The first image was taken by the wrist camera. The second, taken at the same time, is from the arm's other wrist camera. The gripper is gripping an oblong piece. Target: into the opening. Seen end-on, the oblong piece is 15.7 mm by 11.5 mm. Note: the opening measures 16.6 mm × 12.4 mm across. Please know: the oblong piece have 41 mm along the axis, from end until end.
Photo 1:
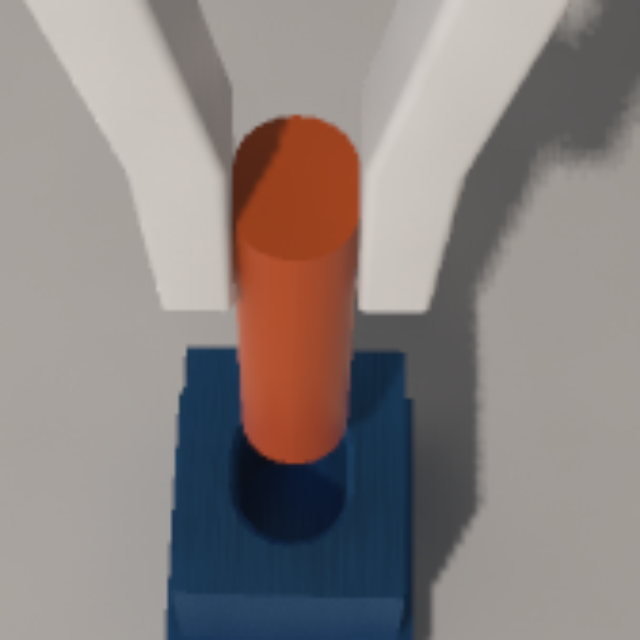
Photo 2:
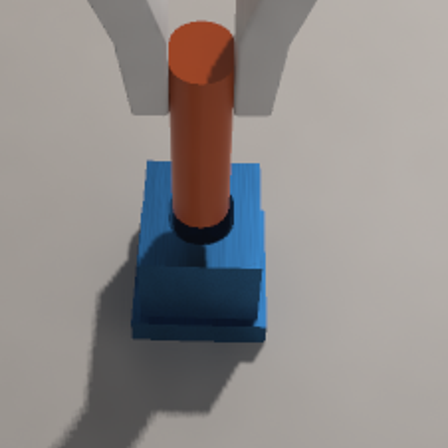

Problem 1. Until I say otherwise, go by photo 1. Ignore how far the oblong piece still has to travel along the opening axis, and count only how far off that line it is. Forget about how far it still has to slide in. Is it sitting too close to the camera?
No

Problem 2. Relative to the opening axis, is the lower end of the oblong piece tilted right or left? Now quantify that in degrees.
0°

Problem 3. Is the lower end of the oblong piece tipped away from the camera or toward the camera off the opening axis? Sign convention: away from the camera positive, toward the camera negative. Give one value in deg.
-4

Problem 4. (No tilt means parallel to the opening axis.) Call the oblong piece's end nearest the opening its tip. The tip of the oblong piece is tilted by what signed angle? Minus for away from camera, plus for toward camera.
+4°

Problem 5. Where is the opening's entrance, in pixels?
[292, 469]

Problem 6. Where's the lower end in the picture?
[294, 398]

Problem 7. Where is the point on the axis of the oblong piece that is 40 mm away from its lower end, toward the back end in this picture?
[296, 190]

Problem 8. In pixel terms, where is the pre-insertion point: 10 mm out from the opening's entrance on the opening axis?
[292, 436]

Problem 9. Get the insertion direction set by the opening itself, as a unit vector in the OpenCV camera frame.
[0.01, 0.49, 0.87]

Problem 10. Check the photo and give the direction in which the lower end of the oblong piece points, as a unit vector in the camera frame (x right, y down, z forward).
[0.01, 0.55, 0.83]

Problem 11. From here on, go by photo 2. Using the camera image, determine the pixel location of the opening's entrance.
[201, 212]

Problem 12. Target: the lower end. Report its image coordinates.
[200, 196]

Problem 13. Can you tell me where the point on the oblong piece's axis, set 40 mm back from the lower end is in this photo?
[201, 54]

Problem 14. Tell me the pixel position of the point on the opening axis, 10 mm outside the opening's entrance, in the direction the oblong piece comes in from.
[202, 180]

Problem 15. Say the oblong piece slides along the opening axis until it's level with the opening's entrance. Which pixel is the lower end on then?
[200, 227]

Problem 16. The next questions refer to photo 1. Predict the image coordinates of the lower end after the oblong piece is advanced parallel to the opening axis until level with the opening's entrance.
[294, 433]
